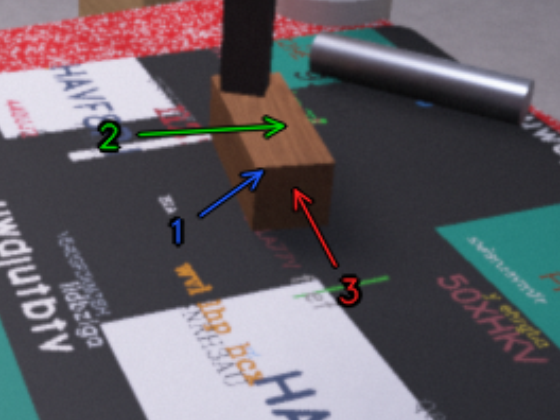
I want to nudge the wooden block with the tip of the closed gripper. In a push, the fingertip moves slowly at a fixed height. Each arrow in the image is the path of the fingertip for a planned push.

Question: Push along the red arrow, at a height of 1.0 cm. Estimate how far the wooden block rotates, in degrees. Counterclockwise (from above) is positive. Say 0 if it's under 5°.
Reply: 0
